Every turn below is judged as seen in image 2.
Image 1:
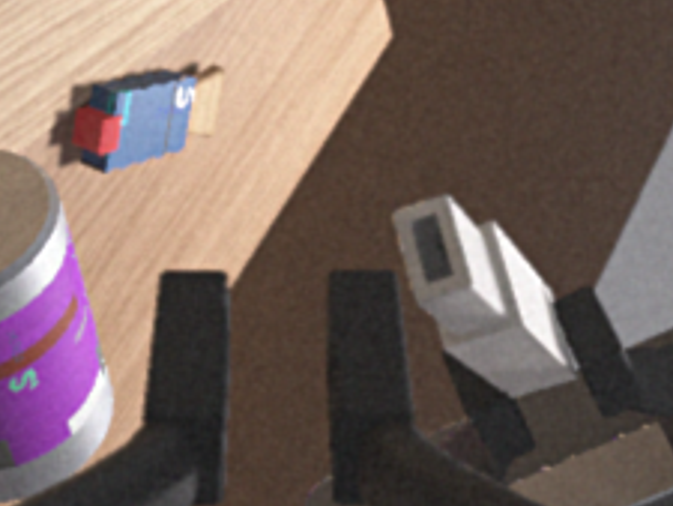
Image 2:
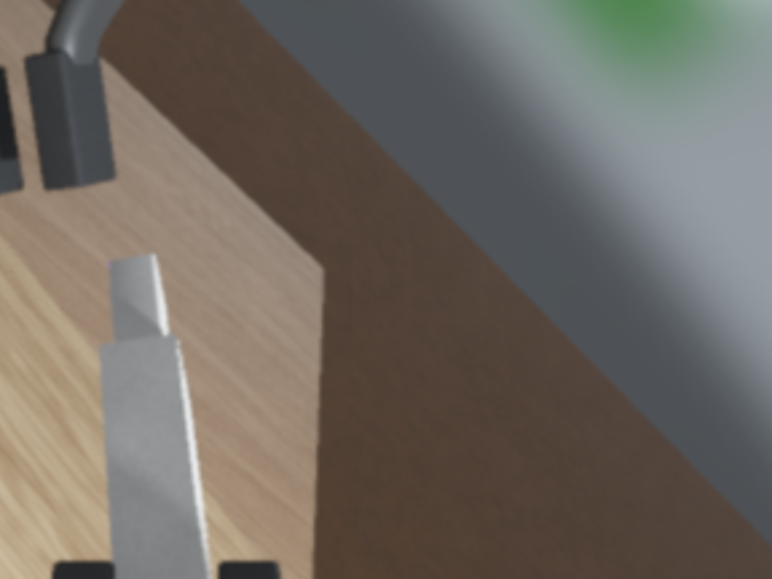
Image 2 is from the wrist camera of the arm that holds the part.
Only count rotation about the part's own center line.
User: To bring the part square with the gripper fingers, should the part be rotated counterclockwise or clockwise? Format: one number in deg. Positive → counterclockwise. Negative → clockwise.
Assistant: -8
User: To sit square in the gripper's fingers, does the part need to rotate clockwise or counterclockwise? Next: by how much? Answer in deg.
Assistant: 8 deg clockwise
